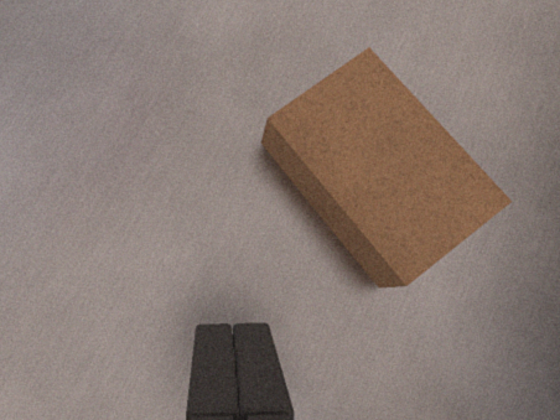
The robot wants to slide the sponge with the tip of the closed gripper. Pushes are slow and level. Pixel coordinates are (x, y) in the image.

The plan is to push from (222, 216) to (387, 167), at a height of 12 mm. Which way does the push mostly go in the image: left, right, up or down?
right

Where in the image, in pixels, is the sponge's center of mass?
(374, 169)

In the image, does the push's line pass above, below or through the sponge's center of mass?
Through it

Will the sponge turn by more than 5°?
No.
